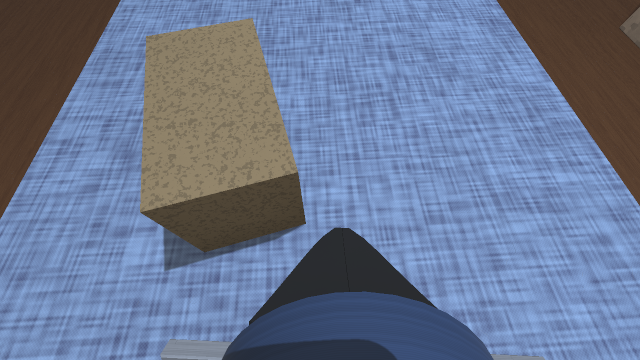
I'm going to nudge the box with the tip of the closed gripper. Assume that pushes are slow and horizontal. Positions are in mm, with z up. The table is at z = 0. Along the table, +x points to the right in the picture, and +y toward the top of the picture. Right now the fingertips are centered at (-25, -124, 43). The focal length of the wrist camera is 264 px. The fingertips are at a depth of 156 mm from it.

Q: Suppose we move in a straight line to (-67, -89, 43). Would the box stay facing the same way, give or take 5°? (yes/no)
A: yes

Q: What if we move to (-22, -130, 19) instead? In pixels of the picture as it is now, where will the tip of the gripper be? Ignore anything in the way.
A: (344, 257)

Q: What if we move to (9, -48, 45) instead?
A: (385, 134)
